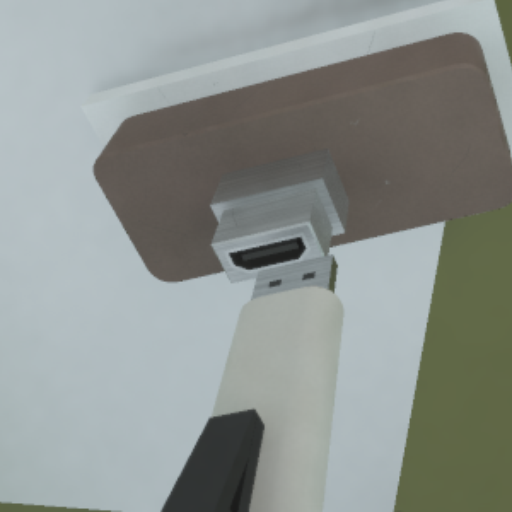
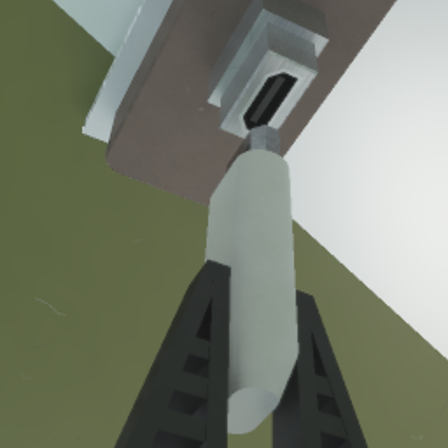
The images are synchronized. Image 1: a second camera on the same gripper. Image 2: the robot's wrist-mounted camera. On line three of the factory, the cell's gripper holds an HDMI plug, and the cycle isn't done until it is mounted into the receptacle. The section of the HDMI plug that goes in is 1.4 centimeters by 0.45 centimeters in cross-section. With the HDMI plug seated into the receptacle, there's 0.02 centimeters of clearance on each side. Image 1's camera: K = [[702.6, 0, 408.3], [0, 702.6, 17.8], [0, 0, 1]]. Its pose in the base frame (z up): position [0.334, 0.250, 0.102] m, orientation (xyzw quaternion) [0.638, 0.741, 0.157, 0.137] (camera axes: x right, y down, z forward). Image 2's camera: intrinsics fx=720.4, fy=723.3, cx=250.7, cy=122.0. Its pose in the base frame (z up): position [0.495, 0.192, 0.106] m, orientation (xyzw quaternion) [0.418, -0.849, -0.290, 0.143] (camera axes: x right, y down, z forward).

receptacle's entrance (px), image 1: (269, 254)
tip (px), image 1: (299, 270)
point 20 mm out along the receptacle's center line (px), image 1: (246, 342)
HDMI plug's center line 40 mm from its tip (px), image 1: (255, 506)
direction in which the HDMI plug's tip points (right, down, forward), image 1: [0.00, -0.42, 0.91]
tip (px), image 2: (249, 151)
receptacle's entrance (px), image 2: (267, 102)
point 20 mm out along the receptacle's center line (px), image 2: (269, 176)
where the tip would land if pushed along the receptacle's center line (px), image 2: (249, 130)
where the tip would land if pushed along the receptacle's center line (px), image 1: (304, 246)
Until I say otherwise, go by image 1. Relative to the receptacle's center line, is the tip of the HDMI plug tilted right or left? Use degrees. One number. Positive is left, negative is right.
0.3
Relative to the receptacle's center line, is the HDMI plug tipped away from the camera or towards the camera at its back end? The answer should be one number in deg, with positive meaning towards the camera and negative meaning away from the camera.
-0.8
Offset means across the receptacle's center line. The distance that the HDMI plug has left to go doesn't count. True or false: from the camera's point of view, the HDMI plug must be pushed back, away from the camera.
True
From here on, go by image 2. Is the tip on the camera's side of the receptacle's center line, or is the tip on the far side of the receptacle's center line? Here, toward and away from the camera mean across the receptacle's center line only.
far side
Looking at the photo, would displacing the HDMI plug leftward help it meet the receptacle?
No
